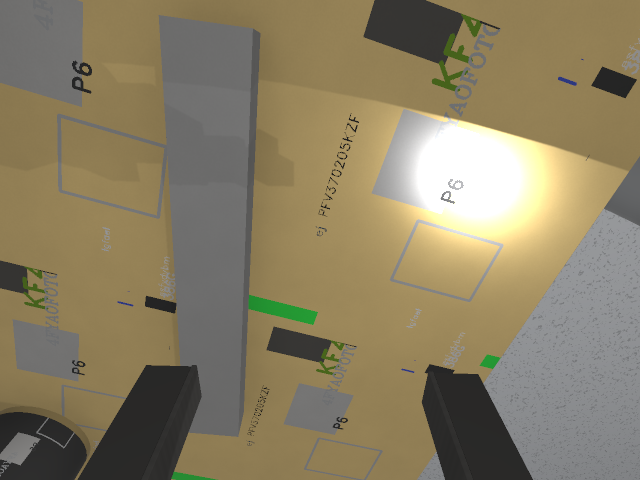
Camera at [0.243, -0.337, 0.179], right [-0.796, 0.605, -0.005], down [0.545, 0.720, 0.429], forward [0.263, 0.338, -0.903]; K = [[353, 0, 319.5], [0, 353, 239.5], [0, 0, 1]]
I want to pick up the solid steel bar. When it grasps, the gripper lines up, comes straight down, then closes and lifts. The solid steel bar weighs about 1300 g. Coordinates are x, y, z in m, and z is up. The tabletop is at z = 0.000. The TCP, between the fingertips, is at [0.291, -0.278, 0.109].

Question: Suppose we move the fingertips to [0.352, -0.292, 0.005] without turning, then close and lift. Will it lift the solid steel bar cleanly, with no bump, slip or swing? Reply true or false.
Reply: true
